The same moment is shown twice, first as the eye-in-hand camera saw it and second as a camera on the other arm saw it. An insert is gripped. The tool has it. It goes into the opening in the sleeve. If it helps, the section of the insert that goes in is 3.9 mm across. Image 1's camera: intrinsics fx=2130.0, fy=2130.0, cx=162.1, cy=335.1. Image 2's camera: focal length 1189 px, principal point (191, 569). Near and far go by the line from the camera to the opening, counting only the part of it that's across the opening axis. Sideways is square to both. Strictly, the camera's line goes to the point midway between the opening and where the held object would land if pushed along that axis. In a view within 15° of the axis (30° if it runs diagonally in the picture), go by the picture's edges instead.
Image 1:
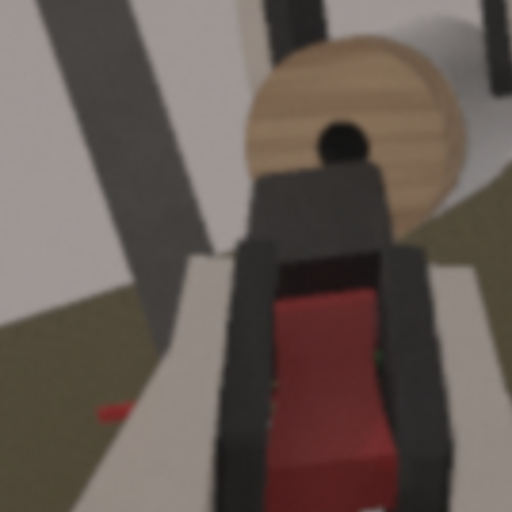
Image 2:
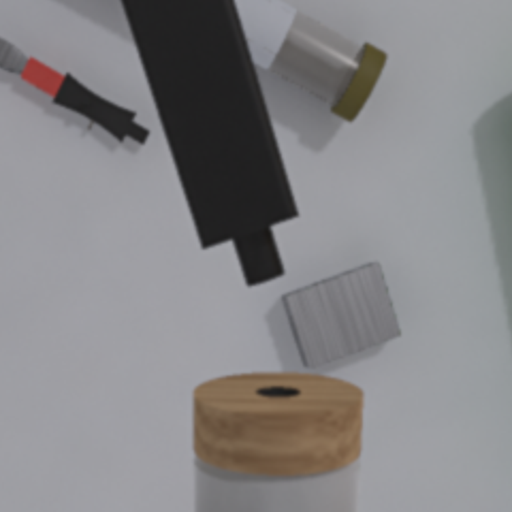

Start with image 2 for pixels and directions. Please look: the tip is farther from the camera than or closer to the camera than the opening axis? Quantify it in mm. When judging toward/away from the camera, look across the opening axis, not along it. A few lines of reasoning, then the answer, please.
Image 2: tip at (266, 280), opening at (278, 392)
Image 1: tip at (320, 202), opening at (343, 148)
Let g be the gap along the axis, d the offset away from image 2's camera, and s the offset to the right in image 2
s ≈ -1.3 mm
In image 2 it looks 10.5 mm out along the axis: 0.97 g + 0.25 d = 10.5
In image 1 it looks 3.0 mm across the axis (down is positive): 0.94 d - 0.33 s = 3.0
Solving: g = 10.1 mm, d = 2.7 mm
Answer: 2.7 mm farther
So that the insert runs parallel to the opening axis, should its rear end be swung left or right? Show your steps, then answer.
Tip at (266, 280)
20 mm back along its center line: (198, 65)
If it were straight, that would be at (270, 51)
The difference has a component of 71.7 px left
At about 11.15 px/mm, that's 71.7 / 11.15 = 6.4 mm
Its rear end leans asin(6.4 / 20) = 19° that way, so its tip points right
Answer: right
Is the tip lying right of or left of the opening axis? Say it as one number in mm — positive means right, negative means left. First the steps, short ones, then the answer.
Tip at (266, 280), opening at (278, 392)
Gap along the axis ≈ 10.2 mm
Pushed straight in, it lands at (264, 385)
Its miss has a component of 13.7 px left
Scale that way ≈ 10.27 px/mm
Offset = 13.7 / 10.27 = 1.3 mm
Answer: -1.3
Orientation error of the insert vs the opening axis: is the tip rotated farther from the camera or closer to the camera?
closer
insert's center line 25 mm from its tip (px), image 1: (323, 285)
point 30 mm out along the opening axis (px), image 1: (199, 212)
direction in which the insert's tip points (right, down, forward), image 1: [0.06, -0.27, 0.96]
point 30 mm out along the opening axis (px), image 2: (285, 53)
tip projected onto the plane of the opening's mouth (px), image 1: (362, 181)
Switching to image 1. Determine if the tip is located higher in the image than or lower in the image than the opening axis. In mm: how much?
3.0 mm lower
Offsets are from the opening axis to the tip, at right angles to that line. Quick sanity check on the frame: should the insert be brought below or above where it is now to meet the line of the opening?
Above
